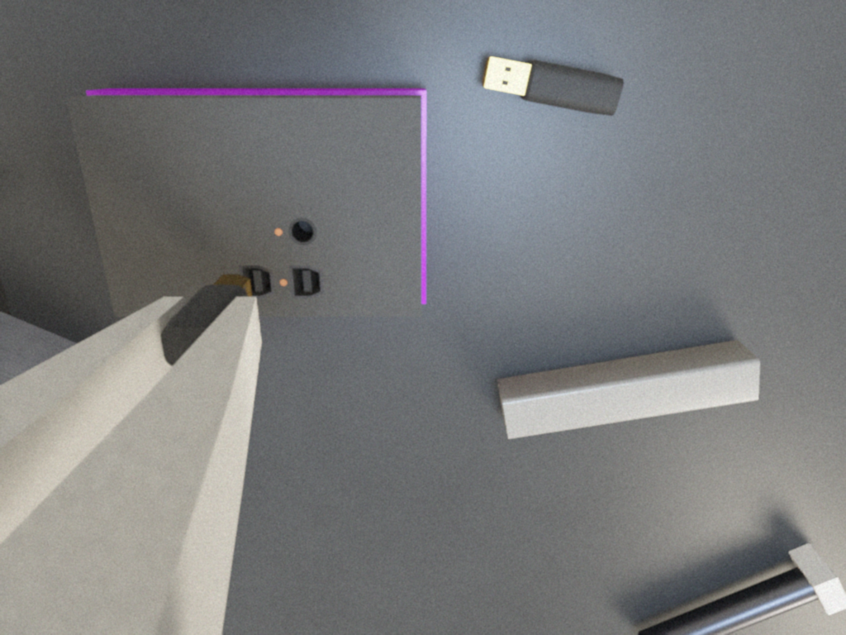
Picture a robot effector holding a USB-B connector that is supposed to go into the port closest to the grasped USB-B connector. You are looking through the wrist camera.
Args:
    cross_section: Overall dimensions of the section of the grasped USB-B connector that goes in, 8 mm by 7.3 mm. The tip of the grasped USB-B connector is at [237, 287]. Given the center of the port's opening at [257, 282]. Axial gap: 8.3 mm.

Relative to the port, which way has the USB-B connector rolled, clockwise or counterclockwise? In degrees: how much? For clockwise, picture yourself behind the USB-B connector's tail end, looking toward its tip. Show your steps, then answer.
Across its tip, its midline runs from [224, 287] to [251, 287]
Matched to the port, that would run from [224, 287] to [251, 287]
So it's rolled about 0°
Answer: 0°
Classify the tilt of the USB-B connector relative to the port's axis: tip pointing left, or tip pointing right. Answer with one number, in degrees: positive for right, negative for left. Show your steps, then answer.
Tip at [237, 287]
30 mm back along its center line: [201, 332]
If it were straight, that would be at [201, 332]
The difference has a component of 0.0 px right
At about 4.32 px/mm, that's 0.0 / 4.32 = 0.0 mm
Its tail end leans asin(0.0 / 30) = 0° that way
Answer: 0
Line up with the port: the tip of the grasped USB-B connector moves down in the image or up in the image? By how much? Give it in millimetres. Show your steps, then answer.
Tip at [237, 287], port at [257, 282]
Gap along the axis ≈ 8.3 mm
Pushed straight in, it lands at [245, 277]
Its miss has a component of 4.6 px up in the image
Scale that way ≈ 3.27 px/mm
Offset = 4.6 / 3.27 = 1.4 mm
Answer: 1.4 mm down
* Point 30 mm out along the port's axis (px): [226, 323]
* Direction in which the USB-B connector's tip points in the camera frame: [0.00, -0.40, 0.91]
